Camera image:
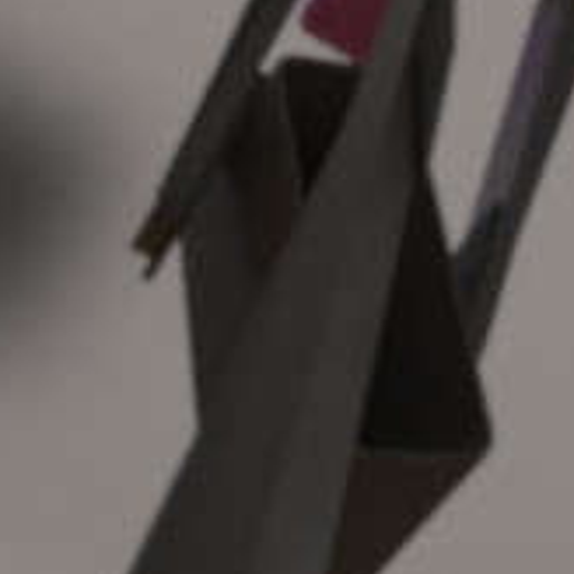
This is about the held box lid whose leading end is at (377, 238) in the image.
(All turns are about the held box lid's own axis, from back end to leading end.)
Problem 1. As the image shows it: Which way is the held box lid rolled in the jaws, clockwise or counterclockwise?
Counterclockwise
